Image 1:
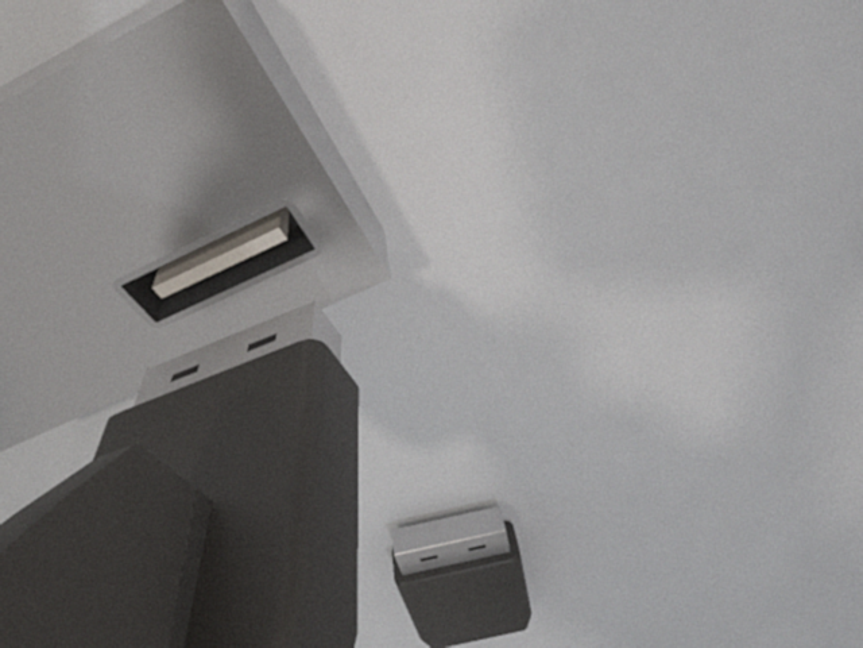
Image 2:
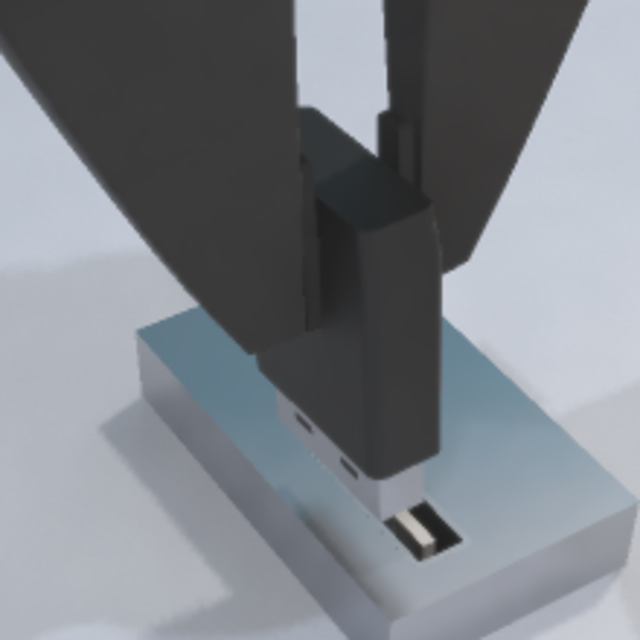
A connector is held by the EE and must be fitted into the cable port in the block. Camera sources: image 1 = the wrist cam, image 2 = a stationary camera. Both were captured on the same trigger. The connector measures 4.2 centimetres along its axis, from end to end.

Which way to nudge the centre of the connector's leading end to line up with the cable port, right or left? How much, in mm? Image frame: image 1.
4.8 mm left
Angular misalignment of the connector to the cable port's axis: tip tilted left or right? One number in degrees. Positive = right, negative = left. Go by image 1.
+1.6
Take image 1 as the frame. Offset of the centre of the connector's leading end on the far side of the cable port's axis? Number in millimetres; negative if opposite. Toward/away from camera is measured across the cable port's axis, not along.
+4.7
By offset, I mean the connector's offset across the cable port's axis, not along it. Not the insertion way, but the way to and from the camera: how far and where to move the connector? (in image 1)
4.7 mm closer to the camera
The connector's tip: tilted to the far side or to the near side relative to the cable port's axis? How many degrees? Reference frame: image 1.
3.3° to the near side
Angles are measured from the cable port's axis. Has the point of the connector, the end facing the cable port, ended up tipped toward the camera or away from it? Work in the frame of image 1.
Toward the camera
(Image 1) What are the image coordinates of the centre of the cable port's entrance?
[218, 267]
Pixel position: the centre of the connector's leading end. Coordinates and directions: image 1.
[243, 351]
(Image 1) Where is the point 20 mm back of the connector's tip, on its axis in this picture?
[217, 488]
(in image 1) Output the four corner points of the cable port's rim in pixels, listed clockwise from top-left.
[119, 285], [286, 205], [316, 249], [156, 323]
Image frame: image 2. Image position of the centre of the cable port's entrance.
[388, 495]
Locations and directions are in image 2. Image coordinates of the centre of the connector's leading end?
[349, 460]
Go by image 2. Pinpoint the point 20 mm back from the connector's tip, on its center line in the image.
[342, 332]
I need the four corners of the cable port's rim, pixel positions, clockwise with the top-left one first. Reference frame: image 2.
[316, 450], [359, 431], [464, 541], [419, 562]
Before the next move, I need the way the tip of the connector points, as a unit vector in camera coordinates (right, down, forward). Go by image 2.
[0.05, 0.66, 0.75]
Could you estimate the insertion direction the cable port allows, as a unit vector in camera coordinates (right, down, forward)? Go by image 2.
[0.00, 0.63, 0.77]
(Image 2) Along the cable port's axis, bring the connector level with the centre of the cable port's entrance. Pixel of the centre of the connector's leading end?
[347, 516]
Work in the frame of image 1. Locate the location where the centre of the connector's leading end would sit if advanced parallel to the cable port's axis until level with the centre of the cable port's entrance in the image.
[250, 302]
